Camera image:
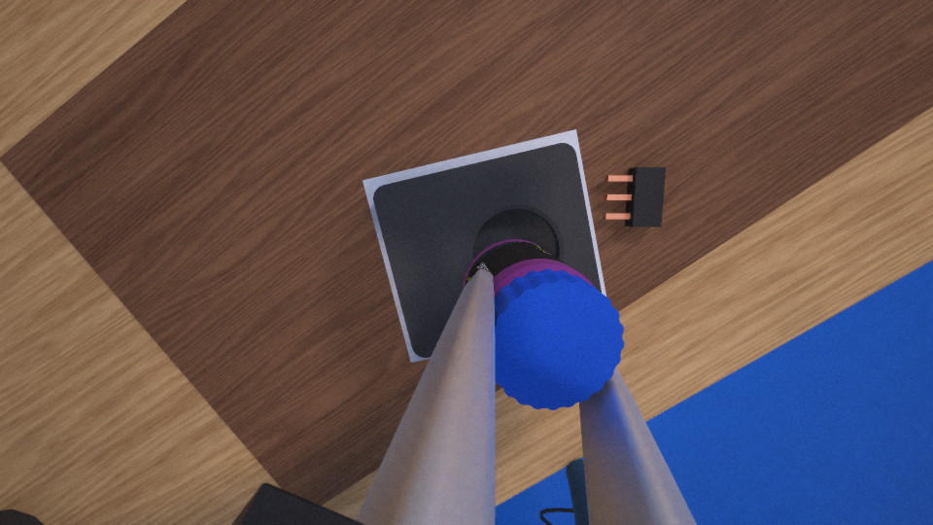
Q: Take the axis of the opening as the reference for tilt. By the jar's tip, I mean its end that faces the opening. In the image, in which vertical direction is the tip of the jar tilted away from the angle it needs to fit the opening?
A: Up
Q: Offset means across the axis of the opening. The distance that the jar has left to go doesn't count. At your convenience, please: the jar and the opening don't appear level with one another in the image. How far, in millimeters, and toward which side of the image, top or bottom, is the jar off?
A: Toward the bottom, 9.5 mm
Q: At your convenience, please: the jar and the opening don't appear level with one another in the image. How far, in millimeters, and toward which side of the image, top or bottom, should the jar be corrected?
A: Toward the top, 9.5 mm
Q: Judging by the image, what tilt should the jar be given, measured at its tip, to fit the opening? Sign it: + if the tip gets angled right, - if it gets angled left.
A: 7°
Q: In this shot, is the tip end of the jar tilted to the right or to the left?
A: It's tilted to the left.
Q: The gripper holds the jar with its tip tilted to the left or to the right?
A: The tip is tilted to the left.
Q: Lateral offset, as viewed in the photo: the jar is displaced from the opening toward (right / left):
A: Left
